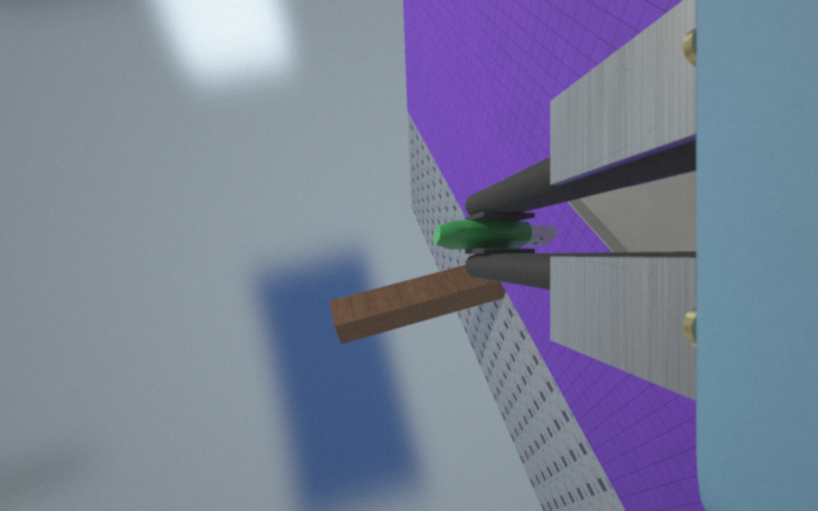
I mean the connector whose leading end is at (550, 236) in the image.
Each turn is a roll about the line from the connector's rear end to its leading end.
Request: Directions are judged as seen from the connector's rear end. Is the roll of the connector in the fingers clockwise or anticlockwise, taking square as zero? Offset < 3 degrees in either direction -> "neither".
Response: Anticlockwise

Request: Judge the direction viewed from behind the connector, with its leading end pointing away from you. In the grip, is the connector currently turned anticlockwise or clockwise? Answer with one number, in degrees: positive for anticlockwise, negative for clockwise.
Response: 19

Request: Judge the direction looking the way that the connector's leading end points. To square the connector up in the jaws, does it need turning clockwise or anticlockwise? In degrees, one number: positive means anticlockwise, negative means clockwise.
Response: -19

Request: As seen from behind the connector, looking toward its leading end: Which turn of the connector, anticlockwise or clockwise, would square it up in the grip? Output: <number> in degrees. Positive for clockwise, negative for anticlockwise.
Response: 19
